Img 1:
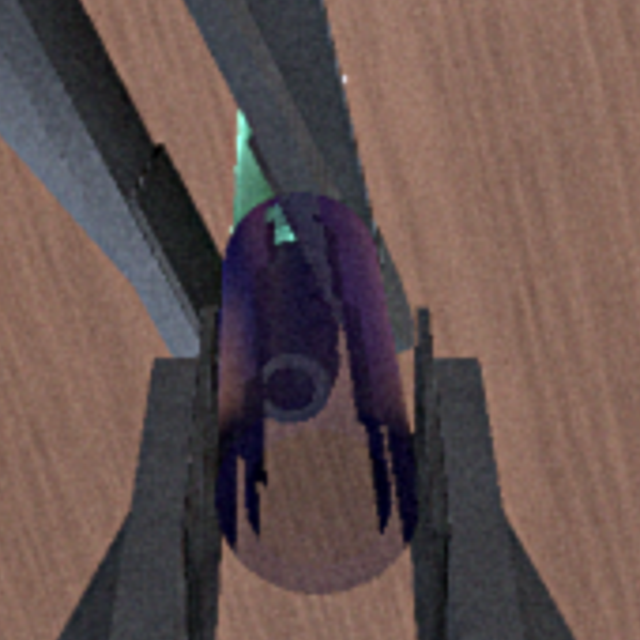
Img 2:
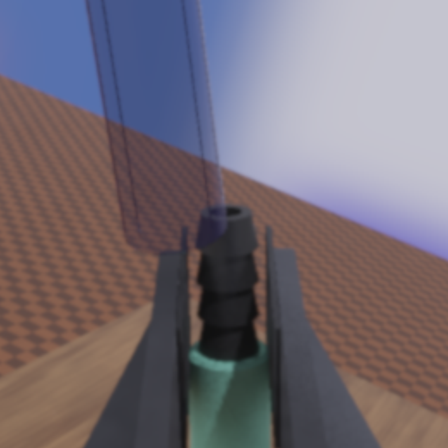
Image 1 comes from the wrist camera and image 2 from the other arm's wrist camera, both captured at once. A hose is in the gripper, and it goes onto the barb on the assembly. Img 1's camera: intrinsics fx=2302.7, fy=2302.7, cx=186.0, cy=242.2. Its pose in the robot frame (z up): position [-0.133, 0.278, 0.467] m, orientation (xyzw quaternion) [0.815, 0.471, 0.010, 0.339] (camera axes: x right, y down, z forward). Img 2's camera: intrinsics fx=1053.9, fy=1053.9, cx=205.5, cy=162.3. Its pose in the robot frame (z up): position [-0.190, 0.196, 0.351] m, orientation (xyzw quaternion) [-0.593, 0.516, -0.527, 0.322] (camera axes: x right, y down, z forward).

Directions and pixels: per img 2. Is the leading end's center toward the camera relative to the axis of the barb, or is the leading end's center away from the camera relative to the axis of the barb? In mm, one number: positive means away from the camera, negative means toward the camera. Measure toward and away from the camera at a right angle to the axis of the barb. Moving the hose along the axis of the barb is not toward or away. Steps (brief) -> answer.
Img 2: leading end at (175, 231), barb at (226, 211)
Img 1: leading end at (300, 266), barb at (289, 388)
Let g be the gap along the axis, d the offset away from img 2's camera, and s the offset to the right in img 2
s ≈ -7.0 mm
In img 2 it looks -2.5 mm out along the axis: 0.95 g + 0.32 d + 0.01 s = -2.5
In img 1 it looks -10.8 mm out along the axis: 0.49 g + 0.77 d + 0.42 s = -10.8
Solving: g = 1.1 mm, d = -10.9 mm
Answer: -10.9

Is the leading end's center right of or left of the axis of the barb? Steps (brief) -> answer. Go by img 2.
Leading end at (175, 231), barb at (226, 211)
Gap along the axis ≈ 1.2 mm
Pushed straight on, it lands at (176, 239)
Its miss has a component of 50.6 px left
Scale that way ≈ 7.22 px/mm
Offset = 50.6 / 7.22 = 7.0 mm
Answer: Left

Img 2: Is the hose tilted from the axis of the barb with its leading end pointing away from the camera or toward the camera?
Away
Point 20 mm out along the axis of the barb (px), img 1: (289, 505)
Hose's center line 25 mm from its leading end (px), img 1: (307, 359)
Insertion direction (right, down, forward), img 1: [0.04, -0.43, 0.90]
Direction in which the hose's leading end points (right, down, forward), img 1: [0.02, -0.28, 0.96]
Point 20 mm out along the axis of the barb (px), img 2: (223, 74)
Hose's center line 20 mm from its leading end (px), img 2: (155, 90)
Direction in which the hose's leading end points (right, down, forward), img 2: [0.12, 0.91, 0.40]
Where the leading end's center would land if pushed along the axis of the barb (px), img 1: (300, 260)

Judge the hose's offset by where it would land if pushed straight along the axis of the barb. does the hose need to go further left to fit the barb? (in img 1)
yes

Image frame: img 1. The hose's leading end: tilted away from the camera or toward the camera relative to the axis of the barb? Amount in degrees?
9° away
